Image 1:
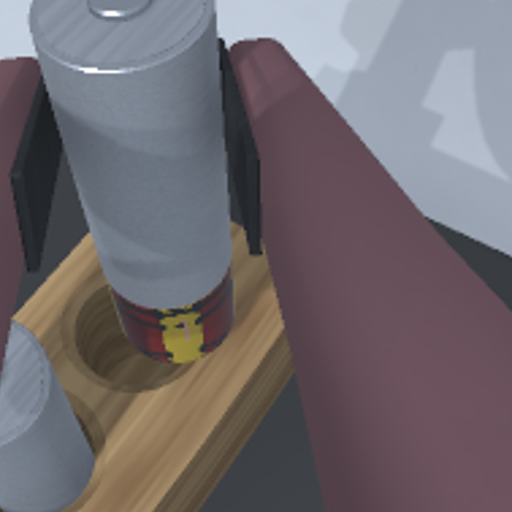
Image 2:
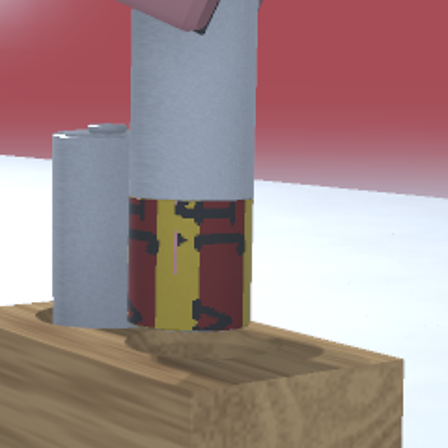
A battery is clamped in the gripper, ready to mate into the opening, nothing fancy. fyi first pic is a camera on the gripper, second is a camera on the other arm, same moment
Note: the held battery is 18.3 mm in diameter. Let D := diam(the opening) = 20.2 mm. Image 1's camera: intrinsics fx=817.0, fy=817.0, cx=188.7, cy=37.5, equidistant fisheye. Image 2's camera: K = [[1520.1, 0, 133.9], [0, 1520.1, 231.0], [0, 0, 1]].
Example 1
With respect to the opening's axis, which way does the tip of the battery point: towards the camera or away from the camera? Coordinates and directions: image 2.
towards
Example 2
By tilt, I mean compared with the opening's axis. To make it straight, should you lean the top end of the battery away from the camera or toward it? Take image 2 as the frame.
toward
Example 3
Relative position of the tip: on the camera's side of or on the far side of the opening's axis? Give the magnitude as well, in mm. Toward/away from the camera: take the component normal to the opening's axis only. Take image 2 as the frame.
camera's side, 6.9 mm
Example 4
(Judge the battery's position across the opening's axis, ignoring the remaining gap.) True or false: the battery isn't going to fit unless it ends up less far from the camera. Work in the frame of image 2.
False
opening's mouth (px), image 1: (133, 324)
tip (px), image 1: (177, 311)
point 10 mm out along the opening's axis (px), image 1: (128, 296)
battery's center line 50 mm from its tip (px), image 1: (138, 104)
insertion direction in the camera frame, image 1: [0.03, 0.72, 0.69]
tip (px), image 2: (188, 323)
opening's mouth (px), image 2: (203, 342)
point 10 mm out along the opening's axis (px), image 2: (204, 277)
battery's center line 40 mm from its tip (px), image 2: (194, 51)
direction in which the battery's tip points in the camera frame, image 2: [-0.02, 1.00, 0.09]
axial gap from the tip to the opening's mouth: 4.2 mm
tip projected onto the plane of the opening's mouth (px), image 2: (188, 351)
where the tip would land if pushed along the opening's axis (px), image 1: (178, 322)
